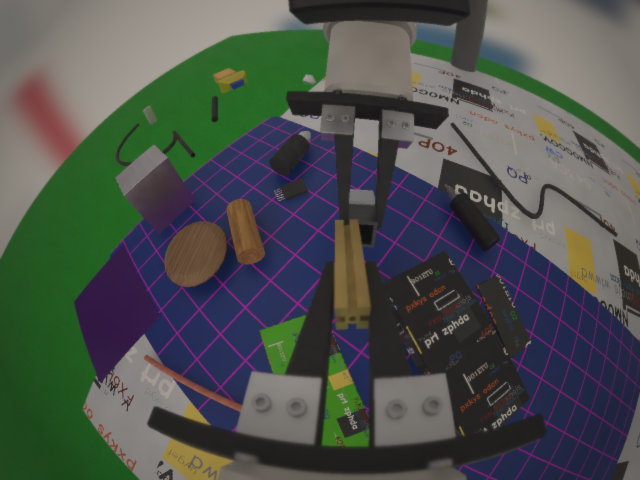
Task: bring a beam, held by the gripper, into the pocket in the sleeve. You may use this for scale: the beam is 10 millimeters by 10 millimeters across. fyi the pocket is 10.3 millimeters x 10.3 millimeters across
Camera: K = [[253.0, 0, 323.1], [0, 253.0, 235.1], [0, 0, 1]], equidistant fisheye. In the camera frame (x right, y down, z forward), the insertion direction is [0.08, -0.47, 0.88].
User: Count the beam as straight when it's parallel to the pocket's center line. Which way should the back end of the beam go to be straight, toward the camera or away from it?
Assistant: Toward the camera, by 4°.
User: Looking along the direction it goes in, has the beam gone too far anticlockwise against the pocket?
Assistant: Yes
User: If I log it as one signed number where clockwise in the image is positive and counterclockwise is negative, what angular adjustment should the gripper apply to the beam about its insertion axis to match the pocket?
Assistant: 6°
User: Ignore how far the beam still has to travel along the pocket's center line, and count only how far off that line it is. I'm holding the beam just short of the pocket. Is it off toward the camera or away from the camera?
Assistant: It's off toward the camera.
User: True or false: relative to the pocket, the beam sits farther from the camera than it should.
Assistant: False
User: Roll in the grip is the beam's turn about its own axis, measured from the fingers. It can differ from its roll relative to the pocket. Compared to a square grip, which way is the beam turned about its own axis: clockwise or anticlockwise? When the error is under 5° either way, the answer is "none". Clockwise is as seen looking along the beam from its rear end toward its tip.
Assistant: none
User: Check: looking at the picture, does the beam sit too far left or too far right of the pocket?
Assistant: Too far left
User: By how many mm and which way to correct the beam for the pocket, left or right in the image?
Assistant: 6.8 mm right
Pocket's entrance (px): (361,234)
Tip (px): (346,229)
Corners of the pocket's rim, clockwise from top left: (351,223), (373,225), (371,244), (349,243)
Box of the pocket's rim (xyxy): [349, 223, 373, 244]
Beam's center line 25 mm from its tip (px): (349,264)
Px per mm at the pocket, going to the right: 2.1
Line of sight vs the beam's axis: 31°
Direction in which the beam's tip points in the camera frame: [0.04, -0.53, 0.84]
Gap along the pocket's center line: 4.4 mm
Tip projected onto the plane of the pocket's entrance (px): (346,225)
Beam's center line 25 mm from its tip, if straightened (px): (346,260)
